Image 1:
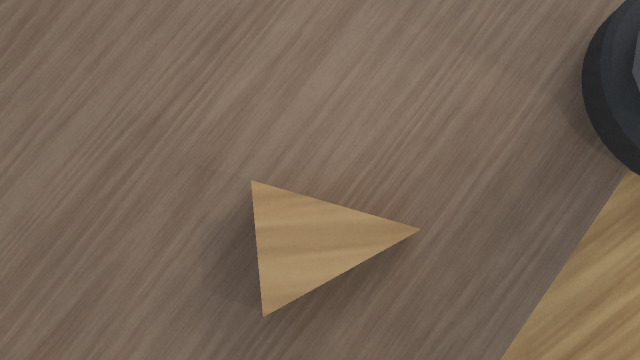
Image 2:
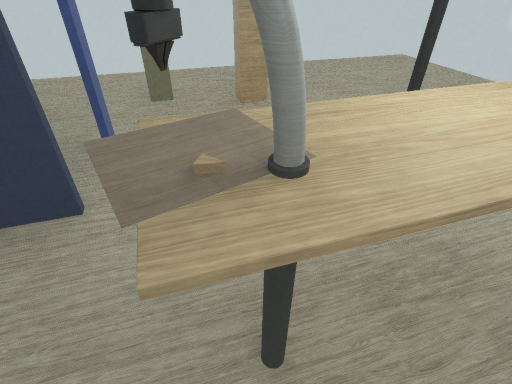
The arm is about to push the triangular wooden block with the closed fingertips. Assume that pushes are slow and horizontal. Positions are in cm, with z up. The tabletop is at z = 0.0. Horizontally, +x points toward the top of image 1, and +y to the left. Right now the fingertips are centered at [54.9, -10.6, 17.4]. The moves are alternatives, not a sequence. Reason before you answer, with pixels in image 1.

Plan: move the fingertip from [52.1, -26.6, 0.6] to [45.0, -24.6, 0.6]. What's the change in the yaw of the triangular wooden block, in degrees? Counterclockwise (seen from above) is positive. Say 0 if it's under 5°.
Center of mass: [312, 243]
Path: [401, 125] to [353, 299]
Looking along the push, its line passes 2.1 cm left of the center of mass.
Pushing on the left turns it clockwise.
Answer: -62

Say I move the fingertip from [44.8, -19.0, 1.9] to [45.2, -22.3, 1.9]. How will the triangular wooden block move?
Center of mass: [312, 243]
Path: [205, 305] to [294, 295]
Looking along the push, its line passes 1.9 cm right of the center of mass.
Pushing on the right turns it counterclockwise.
Answer: It slides, and turns counterclockwise by about 20° (seen from above).

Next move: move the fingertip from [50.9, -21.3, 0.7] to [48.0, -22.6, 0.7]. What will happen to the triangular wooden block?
Center of mass: [312, 243]
Path: [272, 153] to [302, 223]
The line of the push goes through the center of mass.
The fingertip meets that side 40° from head-on, so it slides along it, and the force ends up right of the center of mass.
That turns it counterclockwise.
Answer: It slides, and turns counterclockwise by about 25° (seen from above).

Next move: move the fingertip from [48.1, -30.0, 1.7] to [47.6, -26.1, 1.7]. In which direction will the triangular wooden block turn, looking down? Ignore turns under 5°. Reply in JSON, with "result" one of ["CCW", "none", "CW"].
Center of mass: [312, 243]
Path: [495, 216] to [393, 231]
The line of the push goes through the center of mass.
That leaves almost no lever to turn it.
Answer: {"result": "none"}
